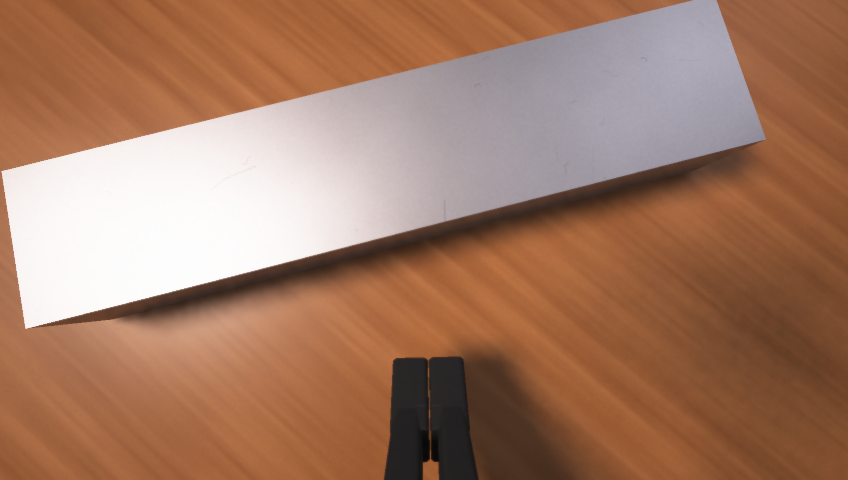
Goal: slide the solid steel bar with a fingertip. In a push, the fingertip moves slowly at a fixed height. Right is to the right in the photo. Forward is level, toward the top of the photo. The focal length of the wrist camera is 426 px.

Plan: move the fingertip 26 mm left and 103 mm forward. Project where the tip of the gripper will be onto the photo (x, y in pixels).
[345, 37]

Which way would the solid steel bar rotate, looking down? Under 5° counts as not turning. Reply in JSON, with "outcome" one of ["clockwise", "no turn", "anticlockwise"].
{"outcome": "clockwise"}

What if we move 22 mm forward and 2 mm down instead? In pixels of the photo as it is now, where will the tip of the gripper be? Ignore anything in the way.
[428, 298]

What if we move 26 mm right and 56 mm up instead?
[595, 453]
